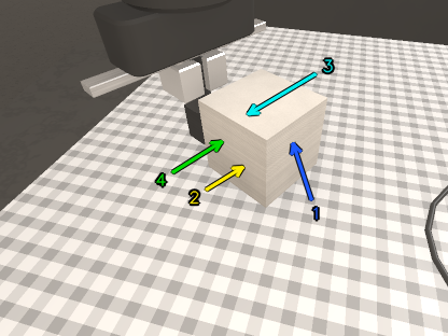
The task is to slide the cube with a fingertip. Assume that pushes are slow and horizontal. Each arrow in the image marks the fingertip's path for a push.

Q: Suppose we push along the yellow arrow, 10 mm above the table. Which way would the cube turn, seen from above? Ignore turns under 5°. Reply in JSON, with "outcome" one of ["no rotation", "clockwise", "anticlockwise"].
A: {"outcome": "no rotation"}

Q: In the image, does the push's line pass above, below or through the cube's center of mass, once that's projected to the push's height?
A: Through it

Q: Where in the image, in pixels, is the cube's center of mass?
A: [263, 134]

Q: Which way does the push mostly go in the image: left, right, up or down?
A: right

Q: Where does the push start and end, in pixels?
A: From [206, 189] to [242, 167]
